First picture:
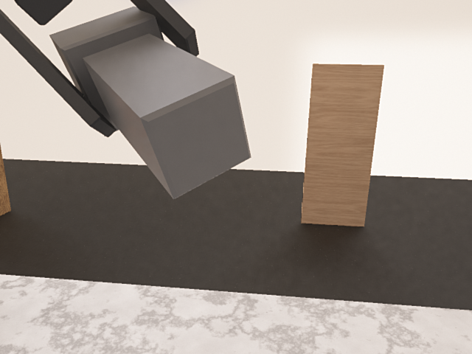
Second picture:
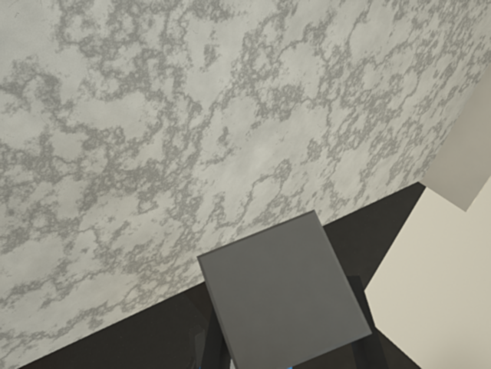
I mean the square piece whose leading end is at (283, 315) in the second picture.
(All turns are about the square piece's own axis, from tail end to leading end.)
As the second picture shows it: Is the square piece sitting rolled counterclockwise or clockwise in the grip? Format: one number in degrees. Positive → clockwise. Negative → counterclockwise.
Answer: -20
